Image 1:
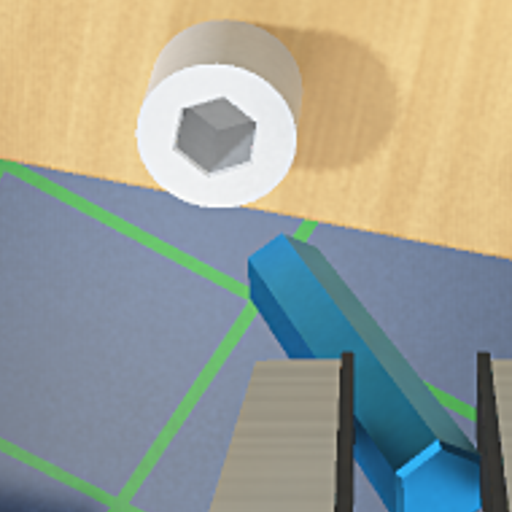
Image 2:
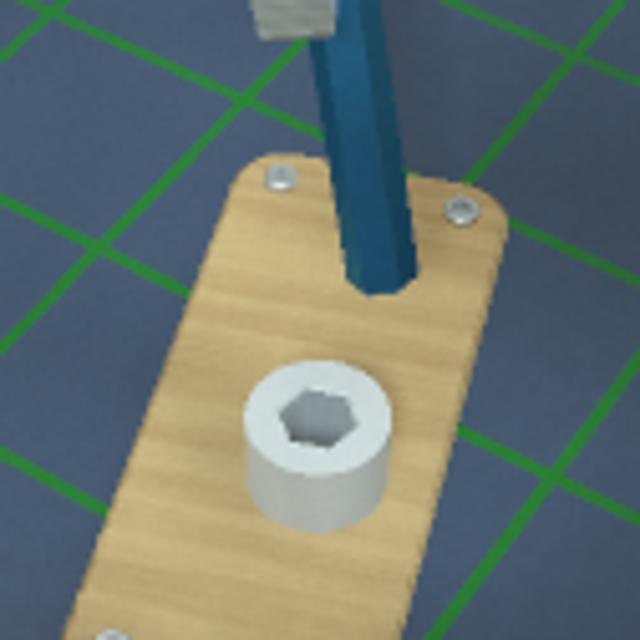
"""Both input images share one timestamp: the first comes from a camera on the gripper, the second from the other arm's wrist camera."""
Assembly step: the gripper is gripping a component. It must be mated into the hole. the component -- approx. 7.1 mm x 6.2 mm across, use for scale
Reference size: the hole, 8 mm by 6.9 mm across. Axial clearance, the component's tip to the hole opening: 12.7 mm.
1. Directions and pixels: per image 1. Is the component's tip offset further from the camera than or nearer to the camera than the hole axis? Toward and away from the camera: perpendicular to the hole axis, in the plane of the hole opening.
Further
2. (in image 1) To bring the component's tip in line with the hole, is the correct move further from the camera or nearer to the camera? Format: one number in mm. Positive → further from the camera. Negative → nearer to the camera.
-4.7
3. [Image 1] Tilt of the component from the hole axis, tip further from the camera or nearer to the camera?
Further
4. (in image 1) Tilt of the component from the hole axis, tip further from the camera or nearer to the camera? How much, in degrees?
Further, 13°
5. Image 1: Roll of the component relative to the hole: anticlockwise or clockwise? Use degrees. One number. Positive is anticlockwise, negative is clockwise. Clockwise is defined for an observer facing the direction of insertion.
12
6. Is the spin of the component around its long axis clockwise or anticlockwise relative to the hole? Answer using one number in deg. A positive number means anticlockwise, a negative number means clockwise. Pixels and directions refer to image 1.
12
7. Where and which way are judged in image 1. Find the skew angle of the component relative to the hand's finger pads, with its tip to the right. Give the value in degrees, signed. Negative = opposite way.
-18
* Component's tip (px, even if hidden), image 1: [282, 270]
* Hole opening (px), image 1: [216, 136]
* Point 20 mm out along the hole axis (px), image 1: [190, 254]
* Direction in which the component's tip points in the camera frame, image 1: [-0.30, -0.13, 0.95]
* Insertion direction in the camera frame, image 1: [0.03, -0.30, 0.95]
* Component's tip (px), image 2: [383, 281]
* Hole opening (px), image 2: [318, 416]
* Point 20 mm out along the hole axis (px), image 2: [321, 280]
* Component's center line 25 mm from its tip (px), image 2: [347, 44]
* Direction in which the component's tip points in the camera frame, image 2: [0.17, 0.88, 0.44]
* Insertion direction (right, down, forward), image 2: [0.03, 0.68, 0.73]
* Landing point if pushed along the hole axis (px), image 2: [379, 366]
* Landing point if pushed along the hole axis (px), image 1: [291, 195]
